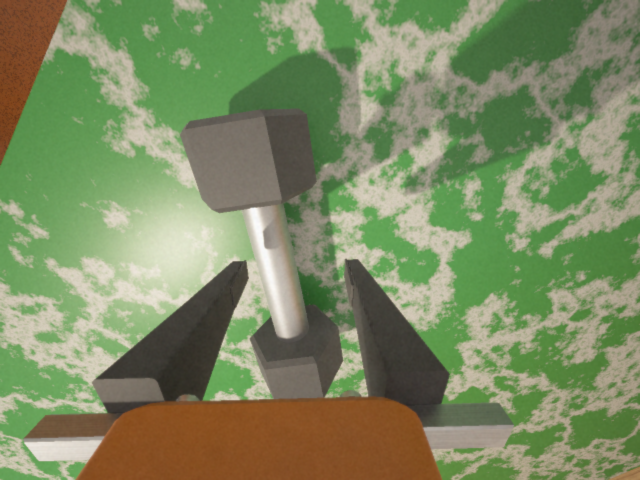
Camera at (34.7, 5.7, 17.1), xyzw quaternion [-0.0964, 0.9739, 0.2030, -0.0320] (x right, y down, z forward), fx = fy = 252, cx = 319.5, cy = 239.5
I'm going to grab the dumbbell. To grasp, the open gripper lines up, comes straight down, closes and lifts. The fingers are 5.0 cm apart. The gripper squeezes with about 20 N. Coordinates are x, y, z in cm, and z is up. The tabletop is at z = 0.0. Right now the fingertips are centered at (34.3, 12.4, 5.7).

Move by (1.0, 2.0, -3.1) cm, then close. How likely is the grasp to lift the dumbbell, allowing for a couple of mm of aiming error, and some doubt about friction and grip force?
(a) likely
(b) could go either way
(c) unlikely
b

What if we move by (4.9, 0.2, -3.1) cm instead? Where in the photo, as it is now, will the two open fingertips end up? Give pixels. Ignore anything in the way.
(178, 232) and (260, 231)

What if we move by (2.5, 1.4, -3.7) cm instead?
(220, 253) and (296, 251)

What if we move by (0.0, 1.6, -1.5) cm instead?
(251, 278) and (335, 277)

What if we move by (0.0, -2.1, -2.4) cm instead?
(261, 216) and (348, 215)

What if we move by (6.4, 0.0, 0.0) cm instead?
(117, 248) and (219, 246)

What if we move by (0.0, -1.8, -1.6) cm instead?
(258, 225) and (348, 224)

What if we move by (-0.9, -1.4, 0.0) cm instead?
(268, 249) and (368, 247)

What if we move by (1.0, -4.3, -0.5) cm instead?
(237, 181) and (344, 180)
